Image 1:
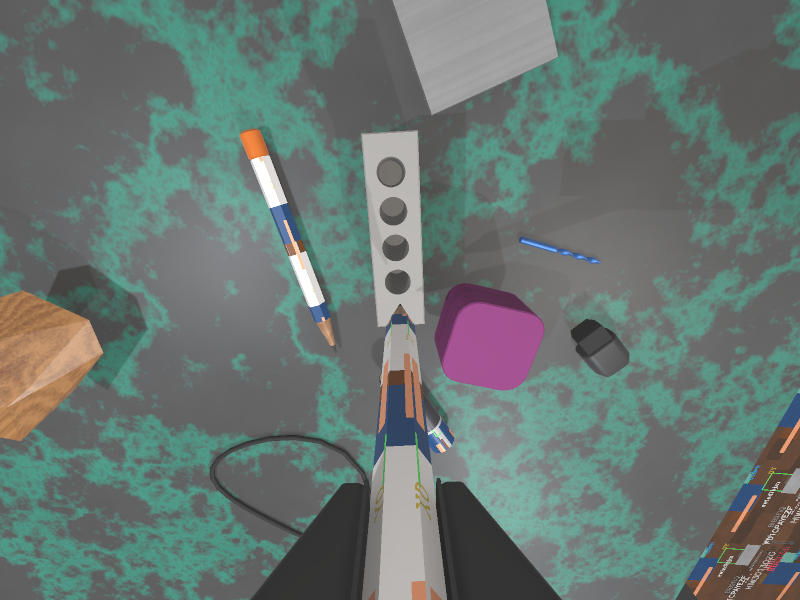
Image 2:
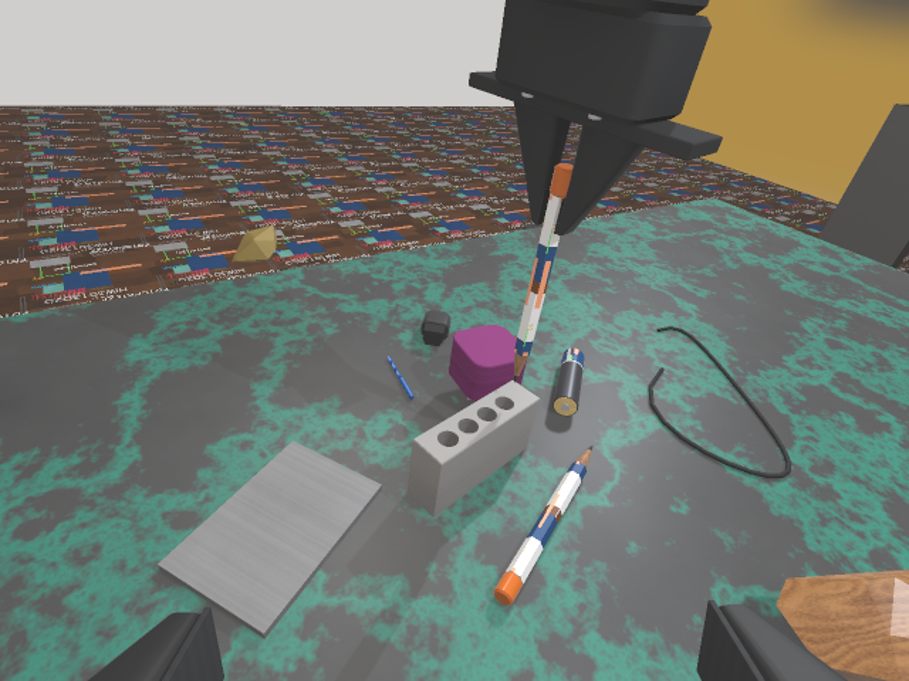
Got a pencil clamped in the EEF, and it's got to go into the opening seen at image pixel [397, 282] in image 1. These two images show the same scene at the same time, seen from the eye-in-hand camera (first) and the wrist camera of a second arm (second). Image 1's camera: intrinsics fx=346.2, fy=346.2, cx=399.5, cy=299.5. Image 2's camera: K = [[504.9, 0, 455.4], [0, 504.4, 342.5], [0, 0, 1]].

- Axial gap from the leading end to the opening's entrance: 13 mm
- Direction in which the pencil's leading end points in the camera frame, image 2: [-0.11, 0.79, 0.61]

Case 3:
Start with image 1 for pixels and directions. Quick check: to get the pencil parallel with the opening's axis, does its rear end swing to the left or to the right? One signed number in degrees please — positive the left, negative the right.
-1.3
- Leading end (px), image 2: (514, 382)
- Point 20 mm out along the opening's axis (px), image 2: (510, 377)

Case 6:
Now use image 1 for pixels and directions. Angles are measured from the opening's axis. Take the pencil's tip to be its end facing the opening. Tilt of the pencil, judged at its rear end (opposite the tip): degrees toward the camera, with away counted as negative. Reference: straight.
2.3°
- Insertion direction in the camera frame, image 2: [-0.12, 0.81, 0.57]
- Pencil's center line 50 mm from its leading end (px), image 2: (531, 313)
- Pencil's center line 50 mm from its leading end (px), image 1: (400, 358)
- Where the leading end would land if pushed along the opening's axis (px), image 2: (510, 398)

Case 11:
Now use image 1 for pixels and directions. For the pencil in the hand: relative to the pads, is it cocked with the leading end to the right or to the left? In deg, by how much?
0.0°
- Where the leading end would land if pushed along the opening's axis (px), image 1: (399, 295)
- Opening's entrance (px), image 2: (504, 403)
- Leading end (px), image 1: (400, 305)

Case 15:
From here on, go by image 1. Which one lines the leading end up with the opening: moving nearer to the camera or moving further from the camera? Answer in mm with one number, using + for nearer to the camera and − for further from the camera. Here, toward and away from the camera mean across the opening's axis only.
6

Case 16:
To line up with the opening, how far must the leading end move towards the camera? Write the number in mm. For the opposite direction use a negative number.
6
